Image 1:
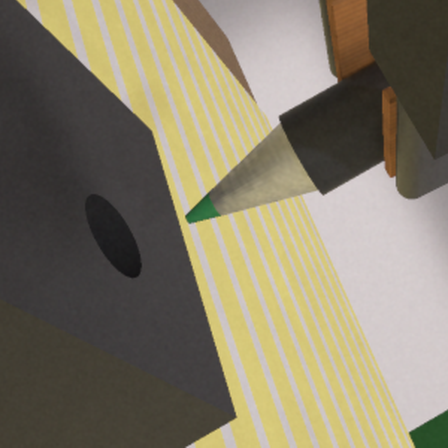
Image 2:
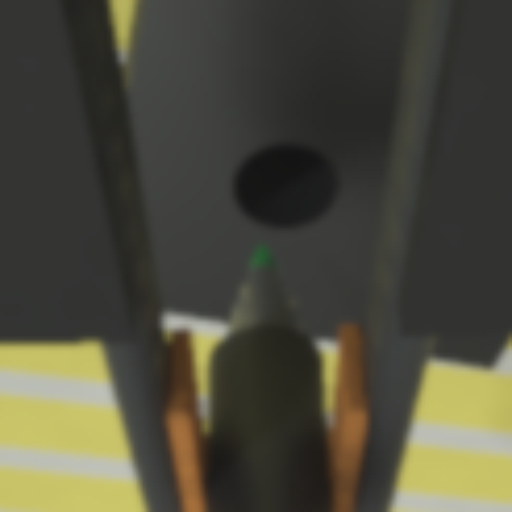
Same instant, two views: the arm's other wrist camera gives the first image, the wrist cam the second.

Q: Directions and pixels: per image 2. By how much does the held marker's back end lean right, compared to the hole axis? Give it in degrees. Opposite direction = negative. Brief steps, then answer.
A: Leading end at [263, 249]
30 mm back along its center line: [266, 405]
If it were straight, that would be at [265, 402]
The difference has a component of 1.4 px right
At about 7.51 px/mm, that's 1.4 / 7.51 = 0.2 mm
Its back end leans asin(0.2 / 30) = 0° that way
So: 0
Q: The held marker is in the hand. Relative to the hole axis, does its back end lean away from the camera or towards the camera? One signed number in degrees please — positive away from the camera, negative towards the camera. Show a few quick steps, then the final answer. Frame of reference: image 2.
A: Leading end at [263, 249]
30 mm back along its center line: [266, 405]
If it were straight, that would be at [265, 402]
The difference has a component of 3.3 px away from the camera
At about 4.84 px/mm, that's 3.3 / 4.84 = 0.7 mm
Its back end leans asin(0.7 / 30) = 1° that way, so its leading end points towards the camera
So: 1
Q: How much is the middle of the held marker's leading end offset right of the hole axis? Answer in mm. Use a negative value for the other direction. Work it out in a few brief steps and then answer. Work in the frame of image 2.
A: Leading end at [263, 249], hole at [285, 187]
Gap along the axis ≈ 12.4 mm
Pushed straight in, it lands at [262, 195]
Its miss has a component of 23.4 px left
Scale that way ≈ 6.4 px/mm
Offset = 23.4 / 6.4 = 3.7 mm
So: -3.7
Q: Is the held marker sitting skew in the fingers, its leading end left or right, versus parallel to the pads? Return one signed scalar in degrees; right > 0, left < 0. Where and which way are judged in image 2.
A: 0
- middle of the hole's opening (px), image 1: [114, 235]
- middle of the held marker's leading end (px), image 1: [187, 219]
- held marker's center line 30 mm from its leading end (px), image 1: [337, 135]
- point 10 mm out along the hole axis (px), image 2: [287, 230]
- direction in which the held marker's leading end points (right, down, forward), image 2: [-0.02, -0.81, 0.59]
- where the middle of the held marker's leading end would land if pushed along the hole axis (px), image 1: [125, 255]
